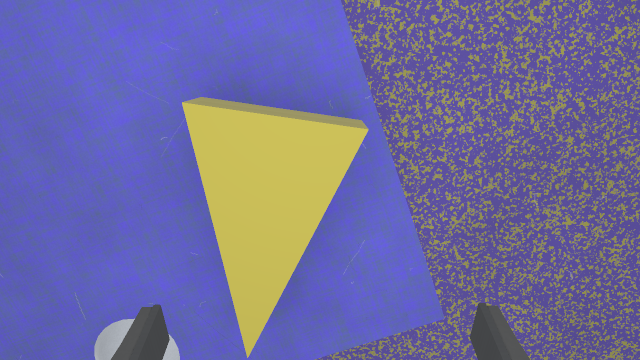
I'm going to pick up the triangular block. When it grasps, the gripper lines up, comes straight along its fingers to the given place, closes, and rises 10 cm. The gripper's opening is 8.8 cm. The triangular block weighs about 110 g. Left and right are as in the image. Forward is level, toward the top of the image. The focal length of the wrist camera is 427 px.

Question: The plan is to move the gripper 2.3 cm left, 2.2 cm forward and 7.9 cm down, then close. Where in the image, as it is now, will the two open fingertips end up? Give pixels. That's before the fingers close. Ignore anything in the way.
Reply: (171, 177) and (367, 176)

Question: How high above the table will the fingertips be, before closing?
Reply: 1.1 cm

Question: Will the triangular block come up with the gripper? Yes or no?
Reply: Yes

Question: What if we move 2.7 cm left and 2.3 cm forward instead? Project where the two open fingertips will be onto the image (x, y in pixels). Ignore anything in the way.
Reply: (59, 249) and (382, 247)

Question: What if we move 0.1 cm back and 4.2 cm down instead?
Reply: (204, 260) and (434, 259)
